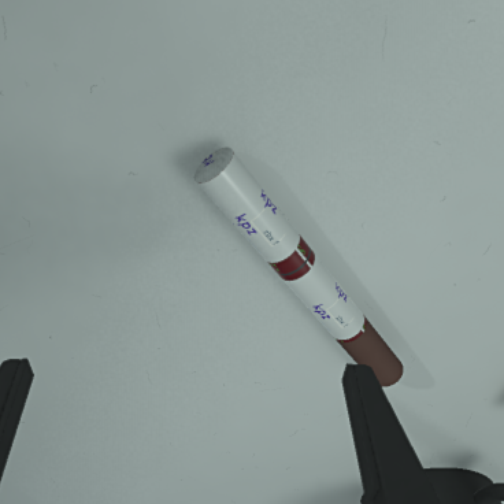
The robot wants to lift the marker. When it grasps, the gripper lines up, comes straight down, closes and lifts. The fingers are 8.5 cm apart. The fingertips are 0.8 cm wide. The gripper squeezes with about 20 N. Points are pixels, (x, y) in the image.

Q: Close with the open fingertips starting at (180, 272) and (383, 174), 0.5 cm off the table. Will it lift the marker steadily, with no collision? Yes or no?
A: Yes
